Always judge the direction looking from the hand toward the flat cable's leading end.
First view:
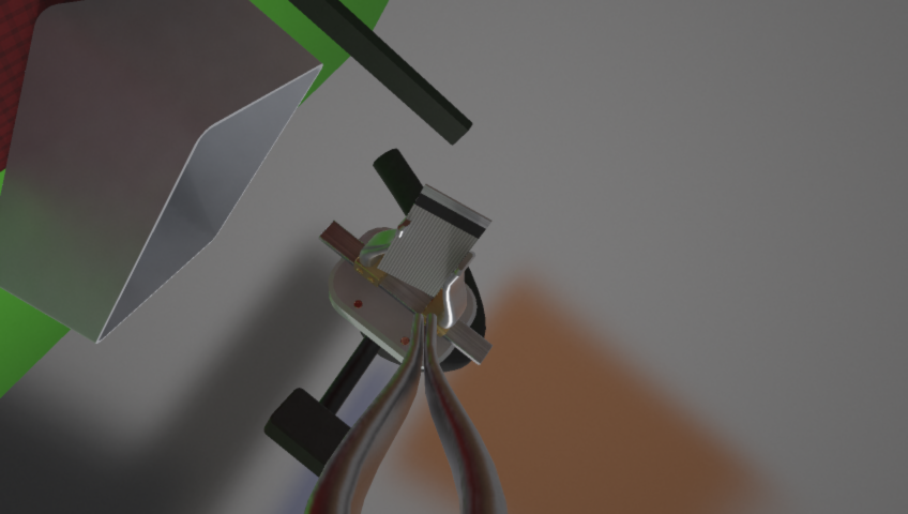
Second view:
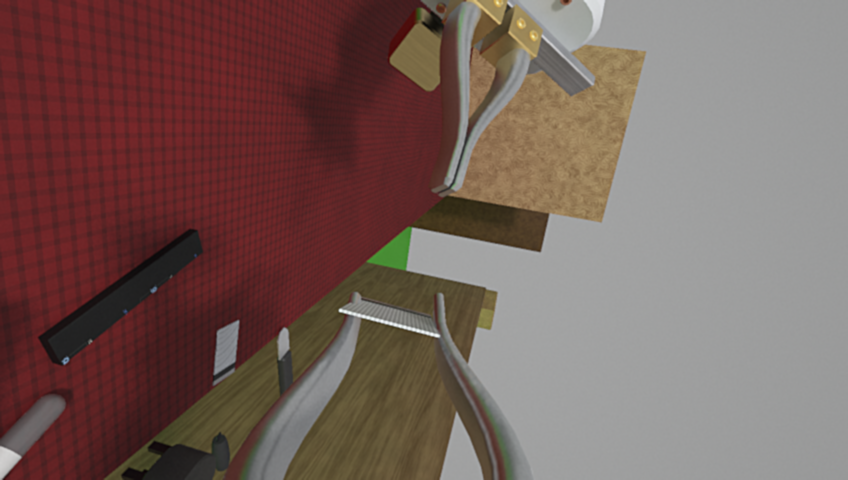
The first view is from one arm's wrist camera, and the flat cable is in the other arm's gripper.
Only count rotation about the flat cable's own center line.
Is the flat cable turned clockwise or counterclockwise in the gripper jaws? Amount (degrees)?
clockwise, 14 deg
